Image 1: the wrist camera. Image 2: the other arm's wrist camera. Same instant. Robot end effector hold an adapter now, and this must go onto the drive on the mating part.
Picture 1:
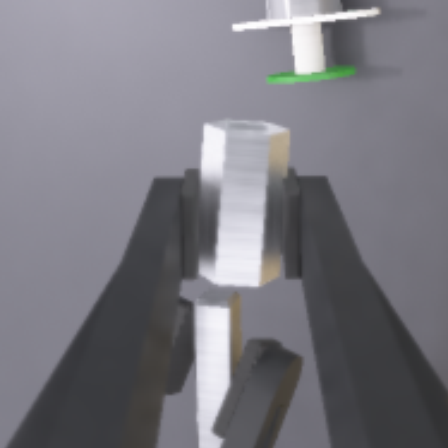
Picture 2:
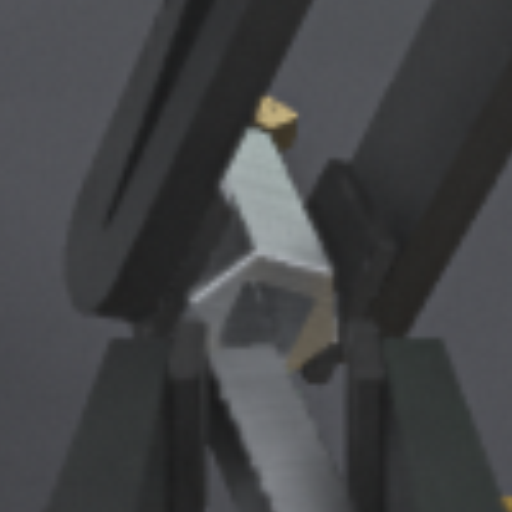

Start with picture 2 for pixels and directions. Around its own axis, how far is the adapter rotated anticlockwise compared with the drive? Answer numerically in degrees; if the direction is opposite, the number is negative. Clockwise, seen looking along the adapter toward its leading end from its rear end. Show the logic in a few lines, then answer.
Across its leading end, its midline runs from (195, 303) to (335, 338)
Matched to the drive, that would run from (189, 323) to (341, 318)
So it's rolled about 18° anticlockwise
Answer: 18
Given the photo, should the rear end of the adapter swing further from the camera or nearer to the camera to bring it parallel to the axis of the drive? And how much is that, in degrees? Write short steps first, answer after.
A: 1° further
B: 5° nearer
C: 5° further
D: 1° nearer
Leading end at (266, 321)
10 mm back along its center line: (241, 258)
If it were straight, that would be at (232, 254)
The difference has a component of 7.2 px further from the camera
At about 8.98 px/mm, that's 7.2 / 8.98 = 0.8 mm
Its rear end leans asin(0.8 / 10) = 5° that way, so its leading end points nearer to the camera
Answer: B
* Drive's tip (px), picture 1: (217, 294)
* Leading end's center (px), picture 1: (236, 274)
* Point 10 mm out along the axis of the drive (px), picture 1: (215, 235)
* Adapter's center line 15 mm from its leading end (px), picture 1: (243, 183)
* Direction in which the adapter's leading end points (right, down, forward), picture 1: [-0.07, 0.99, 0.07]
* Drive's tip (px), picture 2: (232, 373)
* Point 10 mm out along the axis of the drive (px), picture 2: (199, 302)
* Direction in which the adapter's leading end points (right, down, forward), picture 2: [0.22, 0.45, -0.86]
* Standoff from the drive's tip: 4.4 mm
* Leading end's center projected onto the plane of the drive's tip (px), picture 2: (282, 352)
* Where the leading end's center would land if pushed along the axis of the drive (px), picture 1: (237, 300)
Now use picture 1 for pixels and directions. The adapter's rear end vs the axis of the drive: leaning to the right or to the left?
Right
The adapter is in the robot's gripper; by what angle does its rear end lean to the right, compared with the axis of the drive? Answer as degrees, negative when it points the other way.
5
